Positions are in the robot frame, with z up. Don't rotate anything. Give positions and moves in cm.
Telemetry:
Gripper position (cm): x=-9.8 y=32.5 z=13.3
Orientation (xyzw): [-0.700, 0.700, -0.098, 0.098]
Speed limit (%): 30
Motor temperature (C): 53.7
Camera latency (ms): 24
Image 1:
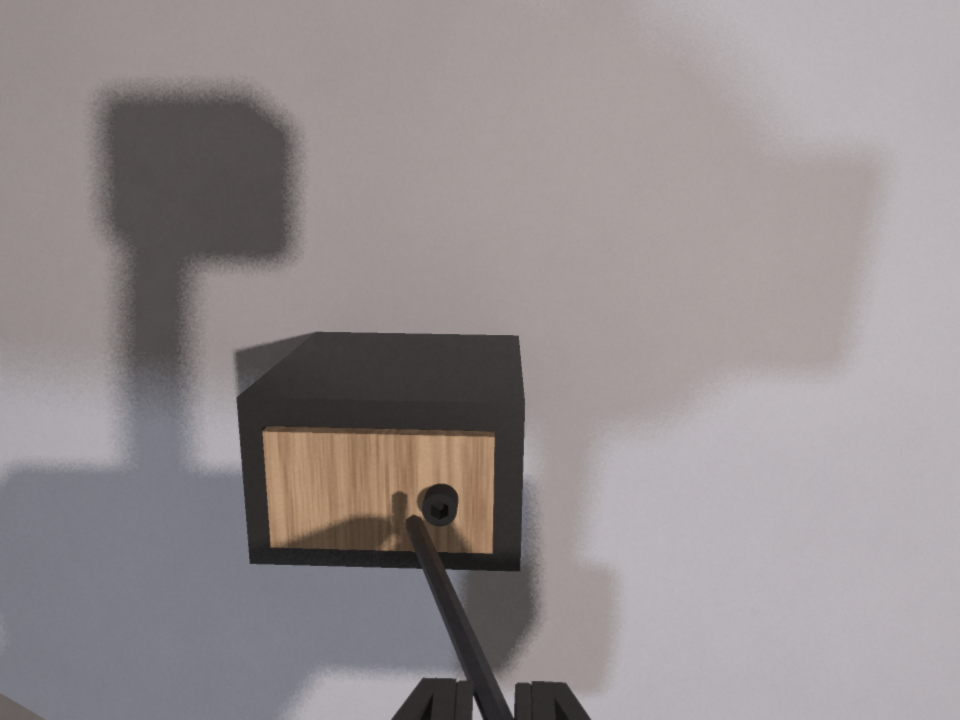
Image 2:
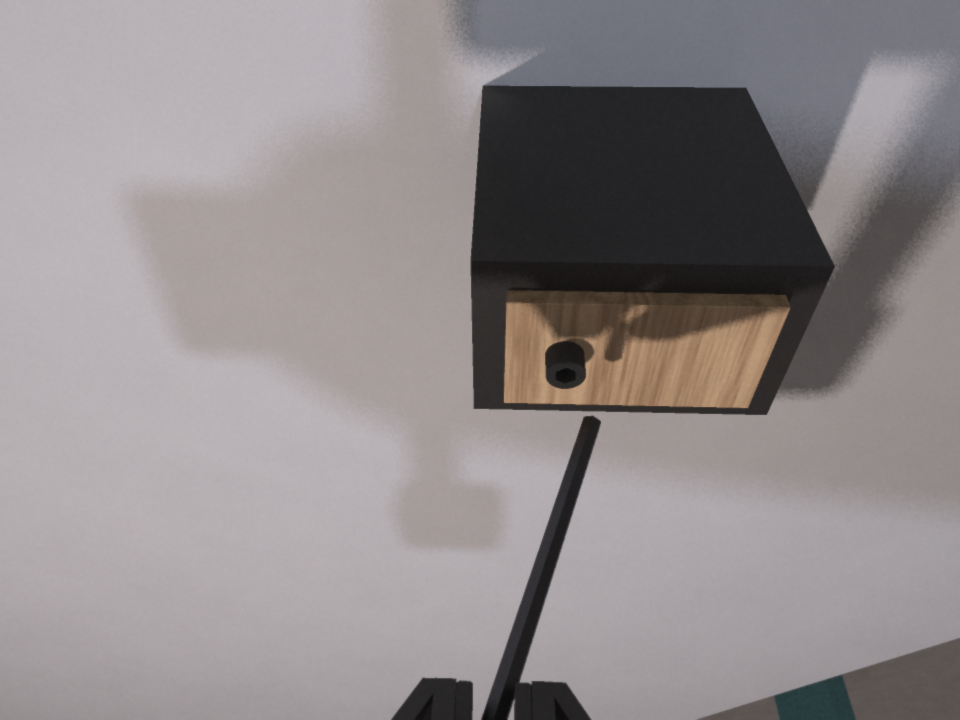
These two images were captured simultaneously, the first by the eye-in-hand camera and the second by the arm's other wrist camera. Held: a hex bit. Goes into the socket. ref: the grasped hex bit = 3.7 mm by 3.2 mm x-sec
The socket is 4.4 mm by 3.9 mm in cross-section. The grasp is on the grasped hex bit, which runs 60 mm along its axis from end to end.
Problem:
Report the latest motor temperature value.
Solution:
53.7 C
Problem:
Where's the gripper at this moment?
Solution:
x=-9.8 y=32.5 z=13.3
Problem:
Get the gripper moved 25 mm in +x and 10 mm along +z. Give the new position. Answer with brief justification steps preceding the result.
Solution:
Now at x=-9.8 y=32.5 z=13.3
Move by x=2.5 y=0.0 z=1.0
x: -9.8 + 2.5 = -7.3
y: 32.5 + 0.0 = 32.5
z: 13.3 + 1.0 = 14.3
=> x=-7.3 y=32.5 z=14.3
